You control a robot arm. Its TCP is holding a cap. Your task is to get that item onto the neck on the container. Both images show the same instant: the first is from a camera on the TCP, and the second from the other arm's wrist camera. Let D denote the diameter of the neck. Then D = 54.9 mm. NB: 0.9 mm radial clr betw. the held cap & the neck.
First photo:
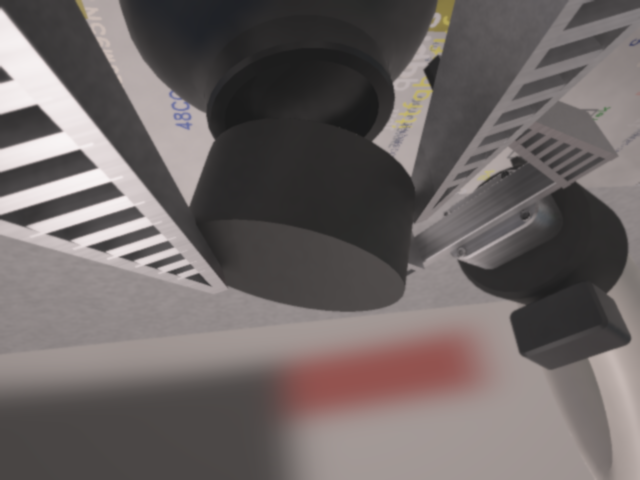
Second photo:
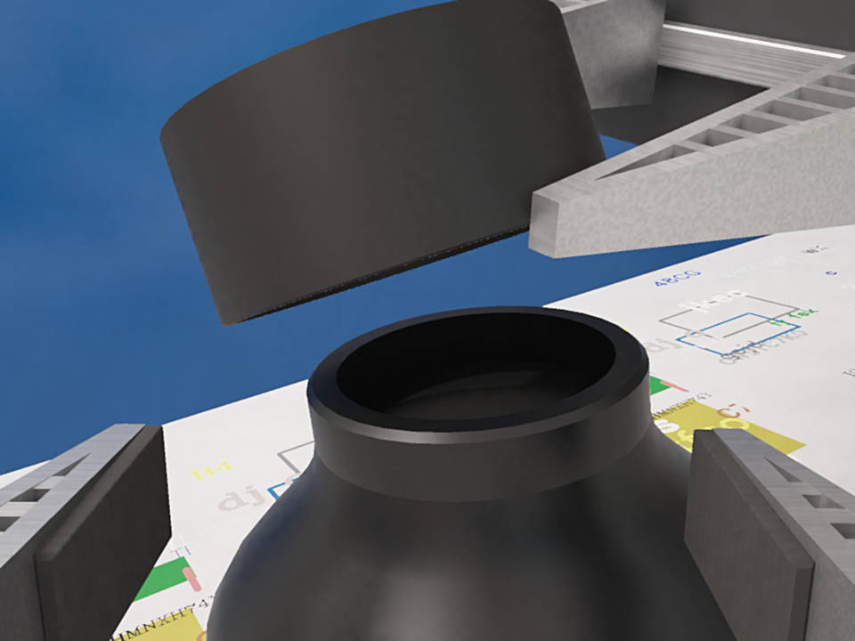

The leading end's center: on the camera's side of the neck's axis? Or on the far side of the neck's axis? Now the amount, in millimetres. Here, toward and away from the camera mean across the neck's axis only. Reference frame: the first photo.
far side, 8.3 mm
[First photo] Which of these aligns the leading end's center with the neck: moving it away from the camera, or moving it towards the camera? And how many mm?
towards, 8.3 mm
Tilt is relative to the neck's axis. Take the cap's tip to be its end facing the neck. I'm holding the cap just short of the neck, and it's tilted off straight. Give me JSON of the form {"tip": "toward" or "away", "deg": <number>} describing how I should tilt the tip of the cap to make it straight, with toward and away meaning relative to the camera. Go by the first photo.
{"tip": "toward", "deg": 2}
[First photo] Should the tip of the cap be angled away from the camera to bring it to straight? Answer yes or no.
no
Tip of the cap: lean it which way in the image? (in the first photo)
Left
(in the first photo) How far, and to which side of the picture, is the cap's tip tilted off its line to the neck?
19° to the right
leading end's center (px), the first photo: [310, 188]
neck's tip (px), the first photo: [303, 121]
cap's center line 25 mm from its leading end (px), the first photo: [292, 266]
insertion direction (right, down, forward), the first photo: [-0.15, -0.90, 0.40]
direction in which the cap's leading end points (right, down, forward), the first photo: [0.19, -0.89, 0.41]
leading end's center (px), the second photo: [420, 264]
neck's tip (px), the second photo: [474, 358]
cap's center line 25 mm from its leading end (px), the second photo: [368, 103]
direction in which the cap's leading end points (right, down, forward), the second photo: [0.31, 0.95, 0.05]
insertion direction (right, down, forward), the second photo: [0.11, 0.94, 0.32]
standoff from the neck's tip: 17.9 mm
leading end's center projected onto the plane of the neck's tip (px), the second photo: [433, 374]
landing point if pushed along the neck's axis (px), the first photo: [302, 138]
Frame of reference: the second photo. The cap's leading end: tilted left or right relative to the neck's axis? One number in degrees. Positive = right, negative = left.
11
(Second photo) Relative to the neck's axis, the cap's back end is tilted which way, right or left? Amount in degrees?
left, 11°
